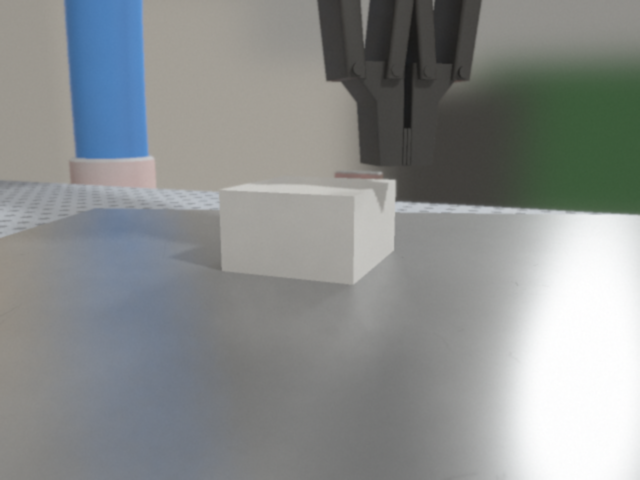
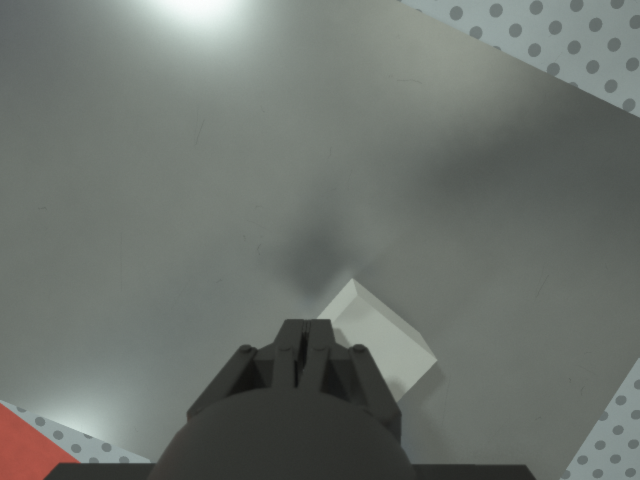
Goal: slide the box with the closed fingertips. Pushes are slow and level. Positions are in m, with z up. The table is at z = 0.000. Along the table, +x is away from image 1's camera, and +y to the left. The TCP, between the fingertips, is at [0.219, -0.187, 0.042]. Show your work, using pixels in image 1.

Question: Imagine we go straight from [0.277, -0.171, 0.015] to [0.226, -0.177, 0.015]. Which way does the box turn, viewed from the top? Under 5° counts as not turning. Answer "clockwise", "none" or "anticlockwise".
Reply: Center of mass: [314, 222]
Path: [348, 208] to [367, 227]
Looking along the push, its line passes 0.022 m left of the center of mass.
Pushing on the left turns it clockwise.
Answer: clockwise
